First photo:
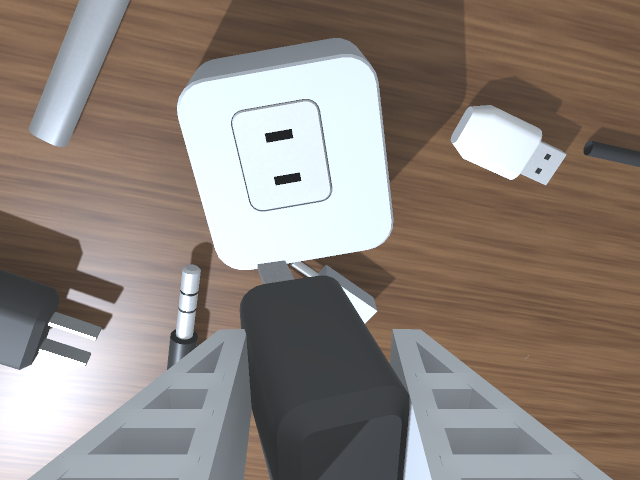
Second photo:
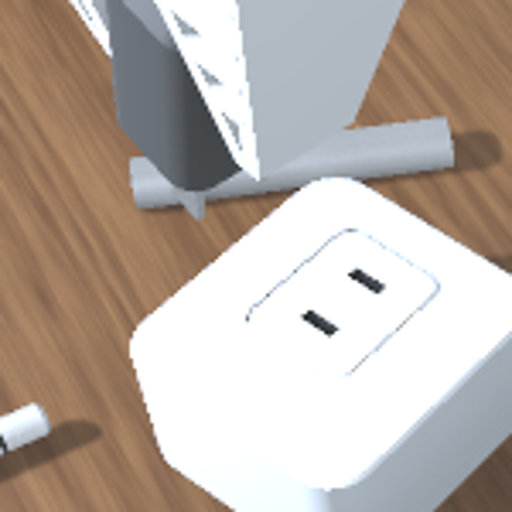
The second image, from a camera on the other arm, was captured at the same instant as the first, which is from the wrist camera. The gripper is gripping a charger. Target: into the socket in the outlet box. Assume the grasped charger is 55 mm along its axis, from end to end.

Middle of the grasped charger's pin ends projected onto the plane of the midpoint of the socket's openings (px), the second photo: [255, 342]
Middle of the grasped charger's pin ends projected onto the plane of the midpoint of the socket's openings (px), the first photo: [273, 215]
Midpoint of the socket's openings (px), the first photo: [283, 157]

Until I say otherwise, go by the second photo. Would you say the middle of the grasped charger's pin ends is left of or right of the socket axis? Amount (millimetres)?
16.8 mm left

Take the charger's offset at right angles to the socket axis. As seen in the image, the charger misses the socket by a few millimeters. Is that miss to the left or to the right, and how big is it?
To the left, 16.8 mm
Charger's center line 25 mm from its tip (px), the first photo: [299, 354]

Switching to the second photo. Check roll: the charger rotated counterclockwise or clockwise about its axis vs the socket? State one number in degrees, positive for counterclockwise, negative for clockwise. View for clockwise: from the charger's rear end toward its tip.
-9

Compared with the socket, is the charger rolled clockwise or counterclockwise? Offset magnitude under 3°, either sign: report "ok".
Clockwise
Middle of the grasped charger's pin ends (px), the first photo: [272, 288]
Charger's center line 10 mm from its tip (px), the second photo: [221, 150]
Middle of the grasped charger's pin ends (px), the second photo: [221, 186]
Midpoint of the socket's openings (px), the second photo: [343, 301]
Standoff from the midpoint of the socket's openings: 39.6 mm

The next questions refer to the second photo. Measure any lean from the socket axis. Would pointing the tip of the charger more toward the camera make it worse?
No

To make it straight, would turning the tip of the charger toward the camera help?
Yes
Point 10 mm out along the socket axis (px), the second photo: [338, 265]

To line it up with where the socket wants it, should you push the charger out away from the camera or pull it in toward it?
Push out

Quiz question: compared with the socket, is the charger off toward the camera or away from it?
Toward it

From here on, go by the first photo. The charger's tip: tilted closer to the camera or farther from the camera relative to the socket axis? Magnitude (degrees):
1° farther
